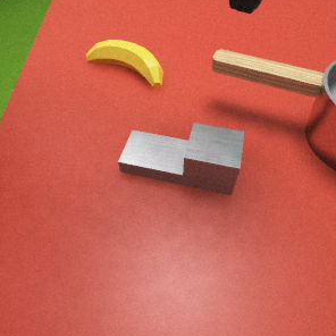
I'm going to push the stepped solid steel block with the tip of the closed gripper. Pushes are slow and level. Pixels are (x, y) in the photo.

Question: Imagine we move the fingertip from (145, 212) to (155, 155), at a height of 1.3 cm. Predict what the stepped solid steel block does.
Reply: It slides, and turns clockwise by about 25° (seen from above).

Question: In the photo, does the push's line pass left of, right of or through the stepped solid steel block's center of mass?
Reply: Left of it

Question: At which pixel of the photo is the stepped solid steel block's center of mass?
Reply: (192, 158)

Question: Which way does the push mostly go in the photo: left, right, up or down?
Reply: up
